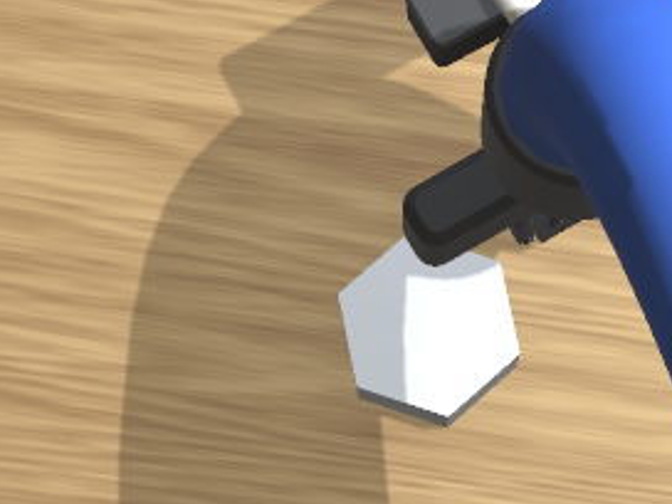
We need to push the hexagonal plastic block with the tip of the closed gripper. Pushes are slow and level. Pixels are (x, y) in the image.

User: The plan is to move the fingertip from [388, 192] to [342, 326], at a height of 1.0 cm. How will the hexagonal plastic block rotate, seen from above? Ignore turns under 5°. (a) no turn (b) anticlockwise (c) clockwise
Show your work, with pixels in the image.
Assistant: In the image, it goes mostly down.
The center of mass is at [428, 330].
The push's line passes left of the center of mass.
Pushing down, left of the center of mass, turns it counterclockwise.
Answer: b
